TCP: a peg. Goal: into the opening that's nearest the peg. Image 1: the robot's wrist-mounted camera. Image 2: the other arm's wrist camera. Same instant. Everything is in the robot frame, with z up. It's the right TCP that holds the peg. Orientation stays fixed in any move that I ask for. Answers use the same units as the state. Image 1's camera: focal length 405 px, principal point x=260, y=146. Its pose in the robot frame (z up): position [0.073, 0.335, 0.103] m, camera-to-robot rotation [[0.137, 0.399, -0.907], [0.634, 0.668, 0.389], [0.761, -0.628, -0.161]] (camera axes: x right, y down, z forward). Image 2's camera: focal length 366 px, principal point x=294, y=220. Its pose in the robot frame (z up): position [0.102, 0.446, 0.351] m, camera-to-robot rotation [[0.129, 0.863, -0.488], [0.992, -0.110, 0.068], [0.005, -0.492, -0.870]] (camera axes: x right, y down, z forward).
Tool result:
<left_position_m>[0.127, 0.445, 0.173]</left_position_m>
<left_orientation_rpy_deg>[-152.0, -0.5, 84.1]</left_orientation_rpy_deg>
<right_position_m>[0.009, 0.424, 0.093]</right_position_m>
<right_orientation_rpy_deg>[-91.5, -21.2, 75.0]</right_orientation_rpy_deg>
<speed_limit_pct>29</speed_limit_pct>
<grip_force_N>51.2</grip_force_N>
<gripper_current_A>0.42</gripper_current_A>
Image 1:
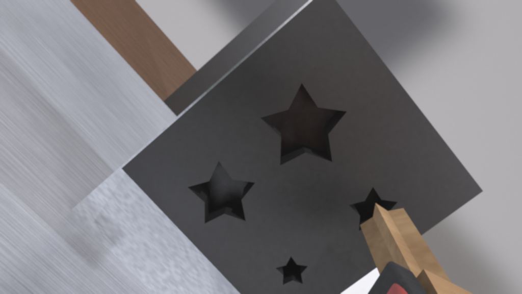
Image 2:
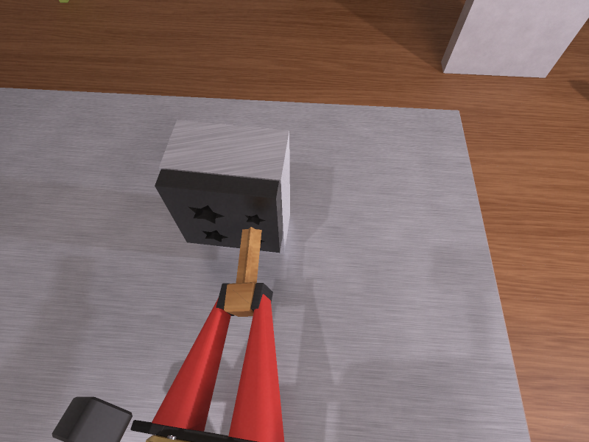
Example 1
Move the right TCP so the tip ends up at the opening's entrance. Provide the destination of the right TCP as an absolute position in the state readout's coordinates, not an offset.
[-0.002, 0.426, 0.092]
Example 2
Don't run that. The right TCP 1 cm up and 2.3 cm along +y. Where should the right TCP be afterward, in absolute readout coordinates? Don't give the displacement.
[0.009, 0.447, 0.103]
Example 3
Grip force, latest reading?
51.2 N
